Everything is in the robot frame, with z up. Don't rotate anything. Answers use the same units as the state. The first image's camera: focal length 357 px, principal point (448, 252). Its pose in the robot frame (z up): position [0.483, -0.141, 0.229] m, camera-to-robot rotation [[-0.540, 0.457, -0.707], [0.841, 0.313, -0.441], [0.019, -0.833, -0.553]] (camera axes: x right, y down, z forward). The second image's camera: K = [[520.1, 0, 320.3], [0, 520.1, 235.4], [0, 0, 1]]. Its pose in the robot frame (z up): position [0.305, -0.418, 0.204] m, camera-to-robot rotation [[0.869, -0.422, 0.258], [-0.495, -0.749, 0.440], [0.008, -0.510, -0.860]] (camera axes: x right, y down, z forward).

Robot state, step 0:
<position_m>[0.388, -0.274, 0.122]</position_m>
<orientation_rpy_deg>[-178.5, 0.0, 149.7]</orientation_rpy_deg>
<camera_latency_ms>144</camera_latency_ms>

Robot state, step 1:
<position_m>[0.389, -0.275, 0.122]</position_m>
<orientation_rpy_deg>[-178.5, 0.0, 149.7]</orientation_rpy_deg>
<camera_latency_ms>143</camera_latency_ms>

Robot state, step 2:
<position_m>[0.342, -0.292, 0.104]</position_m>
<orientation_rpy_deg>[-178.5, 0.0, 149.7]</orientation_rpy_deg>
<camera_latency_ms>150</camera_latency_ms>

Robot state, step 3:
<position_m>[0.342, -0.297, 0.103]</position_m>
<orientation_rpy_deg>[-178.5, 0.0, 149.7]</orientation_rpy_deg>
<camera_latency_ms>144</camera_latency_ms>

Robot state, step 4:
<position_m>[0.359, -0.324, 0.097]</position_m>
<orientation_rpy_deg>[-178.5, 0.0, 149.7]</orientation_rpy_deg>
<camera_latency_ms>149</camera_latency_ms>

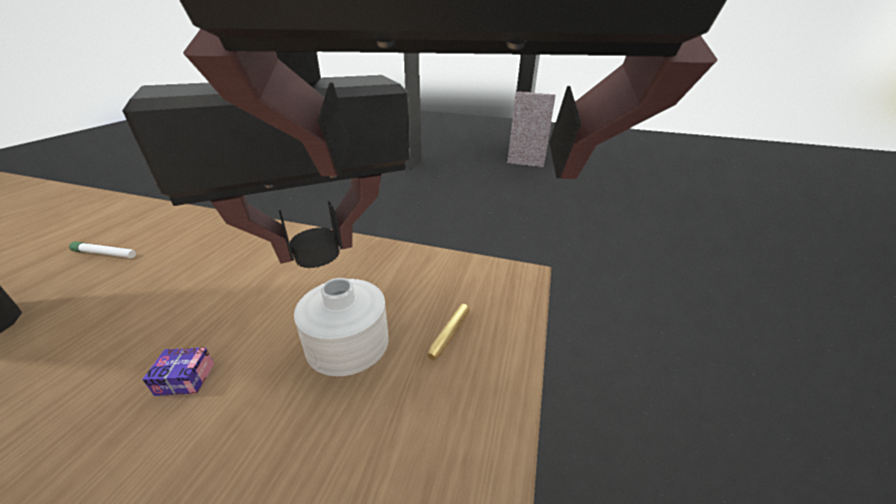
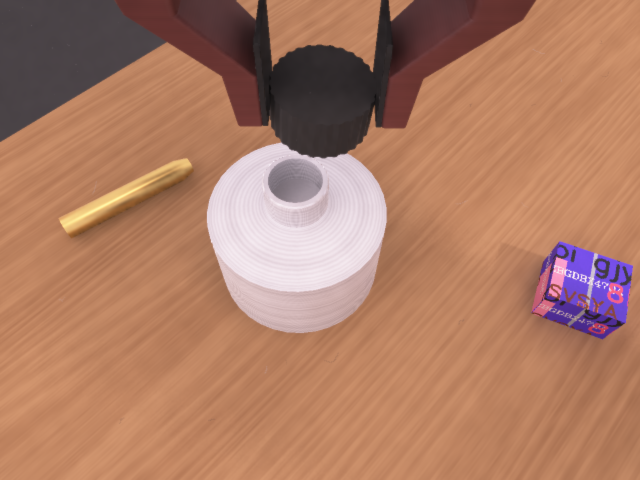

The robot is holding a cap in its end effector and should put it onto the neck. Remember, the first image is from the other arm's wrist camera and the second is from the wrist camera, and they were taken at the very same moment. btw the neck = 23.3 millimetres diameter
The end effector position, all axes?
[0.359, -0.324, 0.097]
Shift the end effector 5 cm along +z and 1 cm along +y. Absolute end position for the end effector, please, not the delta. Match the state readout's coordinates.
[0.359, -0.314, 0.147]
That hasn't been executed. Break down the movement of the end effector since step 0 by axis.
[-0.029, -0.050, -0.025]
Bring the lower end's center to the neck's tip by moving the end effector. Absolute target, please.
[0.352, -0.320, 0.066]
